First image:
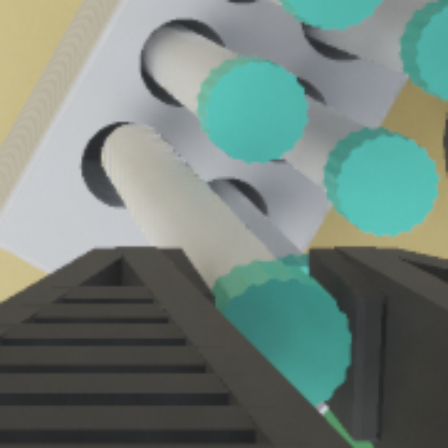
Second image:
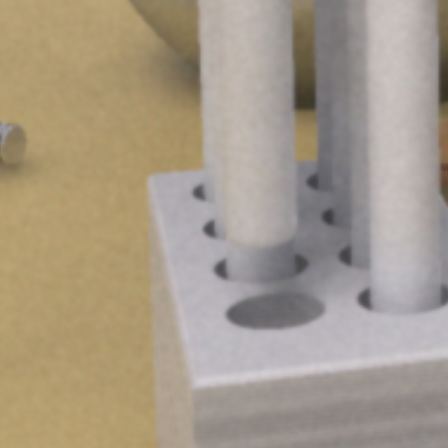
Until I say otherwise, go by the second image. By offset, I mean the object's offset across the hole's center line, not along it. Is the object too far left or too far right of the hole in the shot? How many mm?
Left, 1.5 mm
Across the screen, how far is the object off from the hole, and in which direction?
1.5 mm to the left
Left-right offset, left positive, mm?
1.5 mm
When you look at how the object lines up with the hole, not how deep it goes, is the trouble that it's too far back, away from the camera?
Yes
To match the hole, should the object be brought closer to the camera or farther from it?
Closer
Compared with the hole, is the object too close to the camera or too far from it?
Too far
